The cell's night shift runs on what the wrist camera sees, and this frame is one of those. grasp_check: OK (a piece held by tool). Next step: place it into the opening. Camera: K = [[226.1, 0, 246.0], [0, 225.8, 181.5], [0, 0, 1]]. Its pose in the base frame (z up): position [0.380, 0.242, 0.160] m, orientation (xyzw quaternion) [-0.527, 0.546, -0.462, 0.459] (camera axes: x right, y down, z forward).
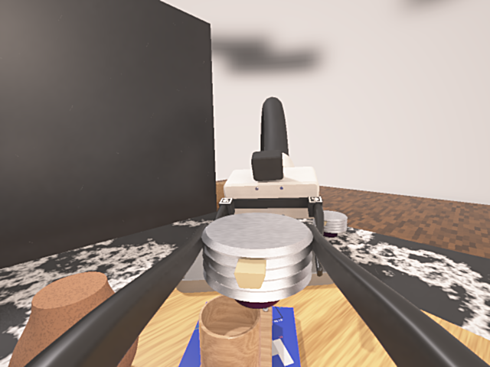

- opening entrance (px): (229, 312)
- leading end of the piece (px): (257, 291)
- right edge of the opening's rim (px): (257, 311)
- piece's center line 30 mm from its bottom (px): (256, 240)
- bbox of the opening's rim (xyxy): [201, 294, 257, 335]
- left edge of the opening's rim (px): (201, 313)
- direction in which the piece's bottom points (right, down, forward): [0.01, 0.99, 0.15]

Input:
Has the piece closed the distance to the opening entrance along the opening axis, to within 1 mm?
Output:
no
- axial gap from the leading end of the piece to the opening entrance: 9.3 mm
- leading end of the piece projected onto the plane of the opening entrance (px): (257, 306)
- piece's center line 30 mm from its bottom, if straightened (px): (256, 240)

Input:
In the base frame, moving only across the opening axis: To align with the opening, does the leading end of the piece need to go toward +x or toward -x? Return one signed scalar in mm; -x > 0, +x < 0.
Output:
4.0

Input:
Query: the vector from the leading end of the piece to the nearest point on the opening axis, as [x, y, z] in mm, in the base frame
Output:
[-4.0, 15.2, 0.0]

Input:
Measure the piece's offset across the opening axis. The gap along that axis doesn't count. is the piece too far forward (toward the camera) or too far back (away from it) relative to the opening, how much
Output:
too far back, 4.0 mm

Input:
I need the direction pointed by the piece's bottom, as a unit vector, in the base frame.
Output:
[0.00, 0.00, -1.00]

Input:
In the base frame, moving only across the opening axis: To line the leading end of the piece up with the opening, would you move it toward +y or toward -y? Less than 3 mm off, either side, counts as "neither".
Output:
+y

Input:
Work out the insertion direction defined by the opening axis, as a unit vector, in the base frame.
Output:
[0.00, 0.00, -1.00]
